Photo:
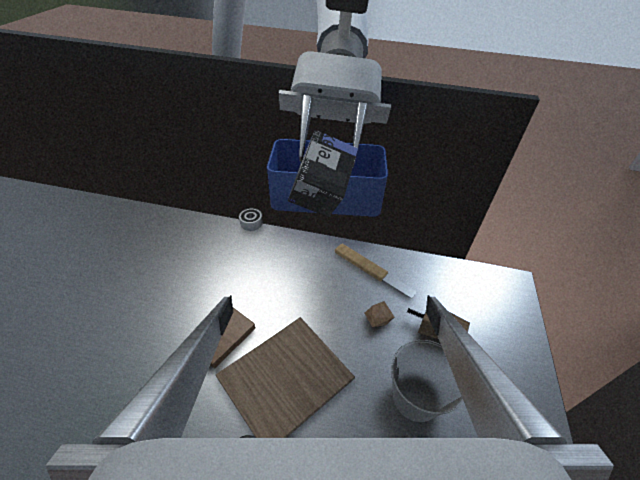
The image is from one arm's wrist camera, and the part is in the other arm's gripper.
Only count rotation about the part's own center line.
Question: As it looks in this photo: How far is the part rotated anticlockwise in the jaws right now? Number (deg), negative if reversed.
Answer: -15

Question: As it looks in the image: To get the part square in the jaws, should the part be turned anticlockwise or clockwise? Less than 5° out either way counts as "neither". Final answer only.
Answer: anticlockwise
